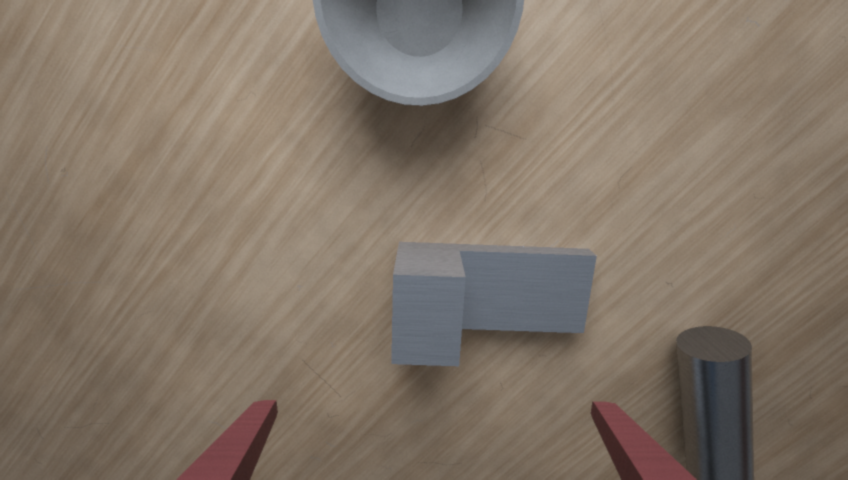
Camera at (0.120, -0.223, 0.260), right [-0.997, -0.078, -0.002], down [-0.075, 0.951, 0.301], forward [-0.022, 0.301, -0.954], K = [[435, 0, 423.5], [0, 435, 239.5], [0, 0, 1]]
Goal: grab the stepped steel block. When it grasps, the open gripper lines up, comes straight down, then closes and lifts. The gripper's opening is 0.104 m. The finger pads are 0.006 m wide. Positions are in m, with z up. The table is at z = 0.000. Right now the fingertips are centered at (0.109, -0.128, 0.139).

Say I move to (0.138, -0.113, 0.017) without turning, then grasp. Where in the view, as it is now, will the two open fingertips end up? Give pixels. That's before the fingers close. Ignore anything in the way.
(294, 289) and (466, 290)

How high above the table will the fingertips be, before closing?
0.017 m

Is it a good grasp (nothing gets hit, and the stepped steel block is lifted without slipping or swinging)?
Yes

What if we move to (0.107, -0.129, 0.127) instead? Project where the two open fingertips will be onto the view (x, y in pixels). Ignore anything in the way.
(295, 379) and (586, 380)

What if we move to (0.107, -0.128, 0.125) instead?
(295, 380) and (582, 381)

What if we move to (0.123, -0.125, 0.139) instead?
(234, 410) and (547, 411)

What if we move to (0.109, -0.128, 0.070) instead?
(323, 310) and (538, 311)
